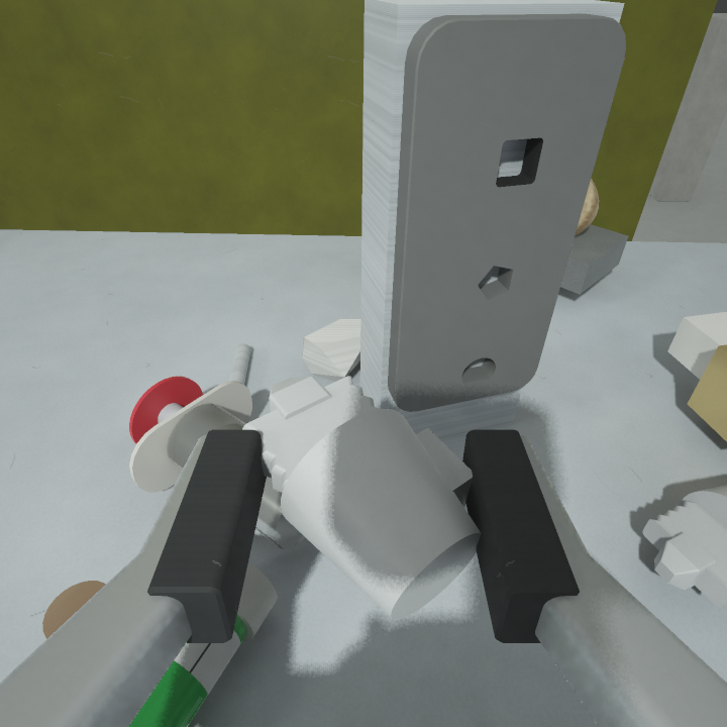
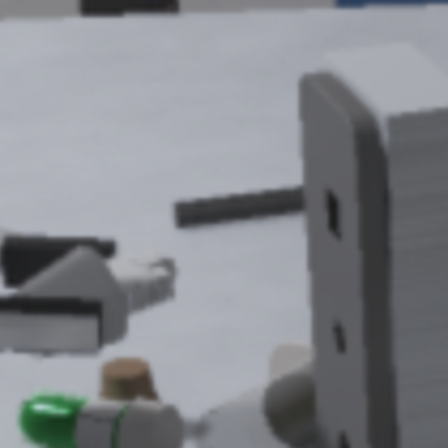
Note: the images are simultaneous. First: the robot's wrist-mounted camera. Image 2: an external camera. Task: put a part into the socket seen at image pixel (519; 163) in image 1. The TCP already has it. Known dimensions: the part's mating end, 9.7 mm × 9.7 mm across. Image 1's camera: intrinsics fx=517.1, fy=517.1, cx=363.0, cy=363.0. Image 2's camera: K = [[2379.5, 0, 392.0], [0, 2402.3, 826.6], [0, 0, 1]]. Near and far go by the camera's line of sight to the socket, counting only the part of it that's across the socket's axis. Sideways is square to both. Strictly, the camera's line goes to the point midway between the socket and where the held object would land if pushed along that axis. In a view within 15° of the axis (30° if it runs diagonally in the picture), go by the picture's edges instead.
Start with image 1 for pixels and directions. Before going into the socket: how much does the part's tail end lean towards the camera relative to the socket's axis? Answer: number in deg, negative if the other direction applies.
-17

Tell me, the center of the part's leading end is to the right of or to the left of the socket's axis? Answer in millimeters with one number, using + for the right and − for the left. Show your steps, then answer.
Tip at (281, 389), socket at (519, 163)
Gap along the axis ≈ 28.0 mm
Pushed straight in, it lands at (261, 315)
Its miss has a component of 296.8 px to the left
Scale that way ≈ 4.33 px/mm
Offset = 296.8 / 4.33 = 68.5 mm
=> -68.5

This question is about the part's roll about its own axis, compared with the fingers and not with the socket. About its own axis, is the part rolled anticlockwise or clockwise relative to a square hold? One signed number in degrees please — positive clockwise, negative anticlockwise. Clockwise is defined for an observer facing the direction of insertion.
+4

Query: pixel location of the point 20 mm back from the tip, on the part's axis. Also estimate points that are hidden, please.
(338, 457)

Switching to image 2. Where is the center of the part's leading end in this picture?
(171, 265)

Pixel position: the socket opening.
(333, 214)

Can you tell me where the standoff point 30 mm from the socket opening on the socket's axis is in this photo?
(213, 232)

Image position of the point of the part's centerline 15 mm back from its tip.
(125, 284)

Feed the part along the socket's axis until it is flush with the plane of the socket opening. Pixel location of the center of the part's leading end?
(272, 250)

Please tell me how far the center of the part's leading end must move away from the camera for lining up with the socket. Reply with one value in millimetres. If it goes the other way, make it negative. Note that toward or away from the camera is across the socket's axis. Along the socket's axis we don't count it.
-69.6

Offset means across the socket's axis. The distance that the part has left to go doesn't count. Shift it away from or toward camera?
Toward
